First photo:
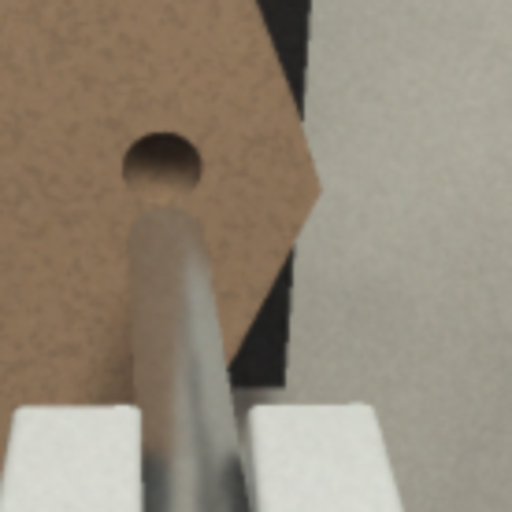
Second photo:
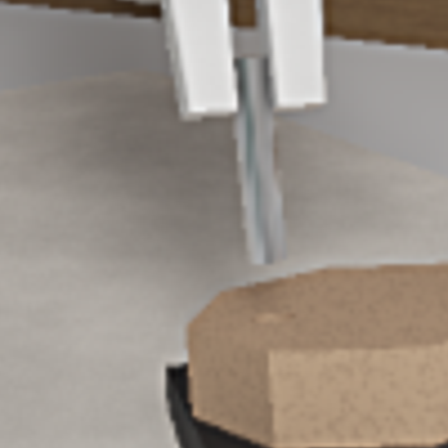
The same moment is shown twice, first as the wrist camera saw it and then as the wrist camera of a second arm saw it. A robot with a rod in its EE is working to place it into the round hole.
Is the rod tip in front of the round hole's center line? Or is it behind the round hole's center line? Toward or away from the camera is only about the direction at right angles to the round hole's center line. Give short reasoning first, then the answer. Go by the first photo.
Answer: The first photo: tip at (165, 242), round hole at (162, 168)
The second photo: tip at (267, 259), round hole at (273, 317)
Let g be the gap along the axis, d the offset away from the first photo's camera, and s the offset to the right in the first photo
s ≈ -0.1 mm
In the first photo it looks 6.2 mm out along the axis: 0.49 g + 0.87 d = 6.2
In the second photo it looks 10.3 mm out along the axis: 0.97 g + 0.23 d - 0.07 s = 10.3
Solving: g = 10.3 mm, d = 1.3 mm
So: Behind
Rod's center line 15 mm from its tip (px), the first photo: (178, 354)
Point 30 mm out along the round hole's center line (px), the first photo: (177, 380)
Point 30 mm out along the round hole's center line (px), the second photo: (261, 149)
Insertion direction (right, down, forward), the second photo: [0.05, 0.99, 0.15]
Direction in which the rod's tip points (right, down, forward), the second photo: [0.07, 0.99, 0.16]
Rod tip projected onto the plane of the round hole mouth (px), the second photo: (272, 316)
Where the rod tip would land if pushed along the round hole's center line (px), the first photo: (161, 181)
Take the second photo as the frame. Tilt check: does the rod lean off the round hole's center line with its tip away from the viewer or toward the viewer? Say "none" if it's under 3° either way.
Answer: none
